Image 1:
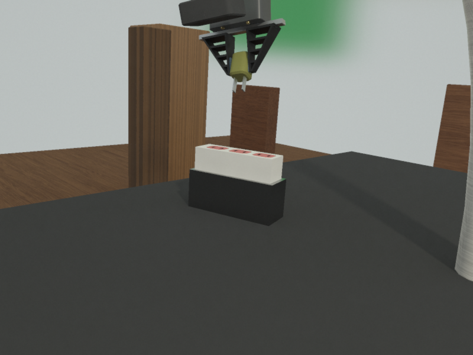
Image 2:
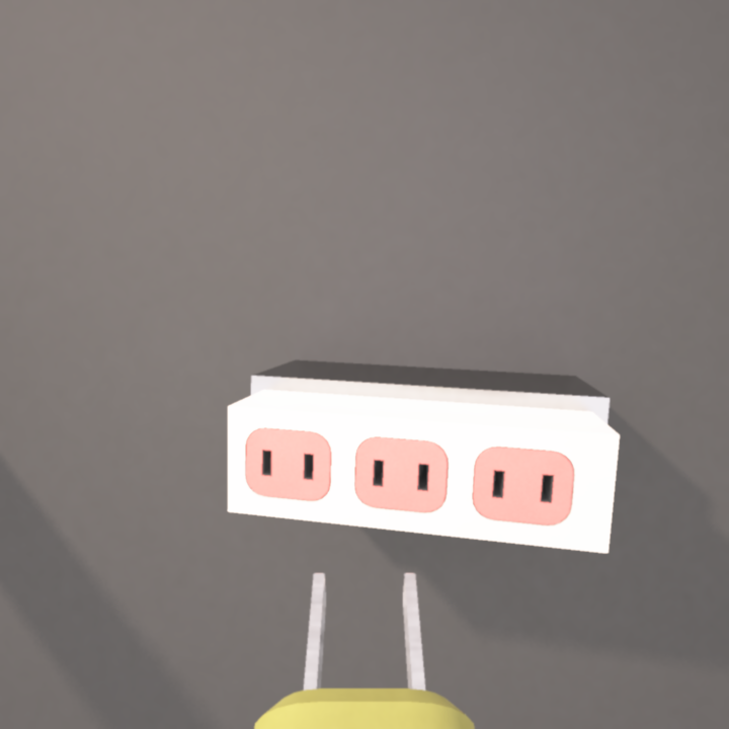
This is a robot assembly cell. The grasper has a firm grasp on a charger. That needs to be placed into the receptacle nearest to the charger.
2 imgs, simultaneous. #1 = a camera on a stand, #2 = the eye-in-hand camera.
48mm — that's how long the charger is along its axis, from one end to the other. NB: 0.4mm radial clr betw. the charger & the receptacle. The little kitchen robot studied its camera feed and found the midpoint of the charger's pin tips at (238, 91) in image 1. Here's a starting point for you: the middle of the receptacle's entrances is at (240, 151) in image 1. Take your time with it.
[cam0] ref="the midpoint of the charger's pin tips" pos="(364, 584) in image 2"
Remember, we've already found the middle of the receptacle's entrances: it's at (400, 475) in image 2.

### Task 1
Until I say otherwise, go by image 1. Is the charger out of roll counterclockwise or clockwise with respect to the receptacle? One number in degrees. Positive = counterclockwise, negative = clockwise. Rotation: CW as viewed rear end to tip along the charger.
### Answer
-1
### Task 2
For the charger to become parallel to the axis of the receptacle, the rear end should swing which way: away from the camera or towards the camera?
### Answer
Towards
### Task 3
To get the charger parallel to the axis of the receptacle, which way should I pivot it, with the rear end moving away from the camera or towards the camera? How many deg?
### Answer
Towards, 30°
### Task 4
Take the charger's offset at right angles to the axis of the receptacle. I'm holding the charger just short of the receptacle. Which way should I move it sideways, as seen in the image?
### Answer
Right.
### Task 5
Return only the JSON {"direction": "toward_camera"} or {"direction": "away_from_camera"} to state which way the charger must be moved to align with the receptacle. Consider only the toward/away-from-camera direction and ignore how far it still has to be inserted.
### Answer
{"direction": "away_from_camera"}
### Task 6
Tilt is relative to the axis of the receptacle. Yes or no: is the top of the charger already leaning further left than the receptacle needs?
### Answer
no
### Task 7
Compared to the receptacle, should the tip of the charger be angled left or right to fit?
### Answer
Right.
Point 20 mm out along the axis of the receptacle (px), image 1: (241, 135)
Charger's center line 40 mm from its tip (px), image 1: (242, 61)
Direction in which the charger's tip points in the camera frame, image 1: [-0.13, 0.95, -0.28]
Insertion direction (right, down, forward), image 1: [-0.06, 0.97, 0.23]
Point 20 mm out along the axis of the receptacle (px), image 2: (391, 501)
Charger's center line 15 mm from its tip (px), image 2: (364, 697)
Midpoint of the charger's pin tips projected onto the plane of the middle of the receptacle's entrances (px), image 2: (411, 447)
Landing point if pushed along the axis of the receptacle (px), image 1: (234, 151)
